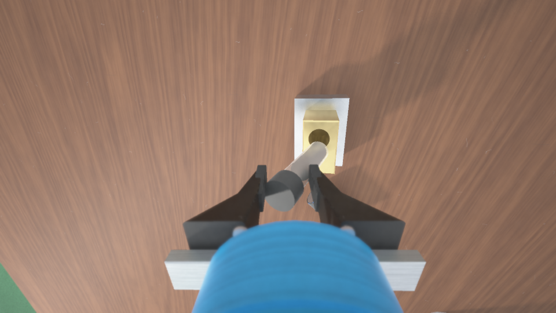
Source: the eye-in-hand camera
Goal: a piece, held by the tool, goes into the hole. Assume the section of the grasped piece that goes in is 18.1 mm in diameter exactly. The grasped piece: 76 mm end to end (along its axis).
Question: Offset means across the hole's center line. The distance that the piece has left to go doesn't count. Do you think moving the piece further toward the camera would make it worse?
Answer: No
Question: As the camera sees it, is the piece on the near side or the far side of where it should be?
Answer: the far side
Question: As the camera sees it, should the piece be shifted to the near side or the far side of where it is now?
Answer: the near side
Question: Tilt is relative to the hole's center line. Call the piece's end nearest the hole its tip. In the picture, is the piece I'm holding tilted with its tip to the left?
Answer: No
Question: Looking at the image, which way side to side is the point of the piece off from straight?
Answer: Right
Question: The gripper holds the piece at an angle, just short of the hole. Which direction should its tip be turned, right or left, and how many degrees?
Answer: Left, 18 degrees
